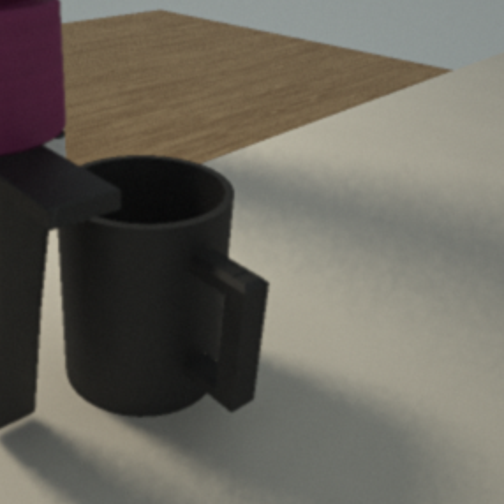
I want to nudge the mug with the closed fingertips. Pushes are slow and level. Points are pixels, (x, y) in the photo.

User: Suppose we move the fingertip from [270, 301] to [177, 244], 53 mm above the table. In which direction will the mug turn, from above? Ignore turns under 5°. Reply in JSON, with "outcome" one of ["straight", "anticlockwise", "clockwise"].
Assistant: {"outcome": "anticlockwise"}

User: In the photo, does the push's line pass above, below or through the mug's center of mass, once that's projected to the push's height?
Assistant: Above it

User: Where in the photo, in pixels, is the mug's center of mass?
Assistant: [152, 300]

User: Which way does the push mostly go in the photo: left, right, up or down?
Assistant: left
